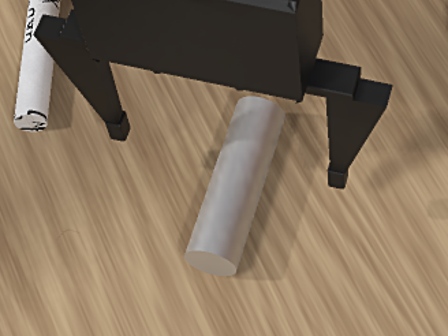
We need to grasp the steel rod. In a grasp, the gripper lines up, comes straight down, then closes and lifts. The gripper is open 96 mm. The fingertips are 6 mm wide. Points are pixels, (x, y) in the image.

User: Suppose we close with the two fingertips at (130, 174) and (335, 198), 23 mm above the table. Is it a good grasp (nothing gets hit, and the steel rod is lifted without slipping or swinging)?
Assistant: No
